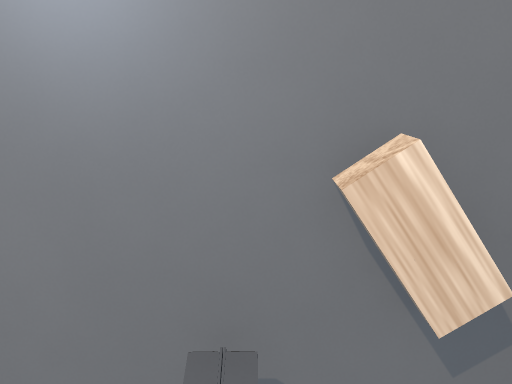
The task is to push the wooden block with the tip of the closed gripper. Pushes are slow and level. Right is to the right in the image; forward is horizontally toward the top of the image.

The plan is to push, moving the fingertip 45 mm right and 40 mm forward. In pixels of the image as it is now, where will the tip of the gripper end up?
[396, 220]

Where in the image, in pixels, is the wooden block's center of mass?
[419, 234]

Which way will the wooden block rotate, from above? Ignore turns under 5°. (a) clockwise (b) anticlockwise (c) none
a
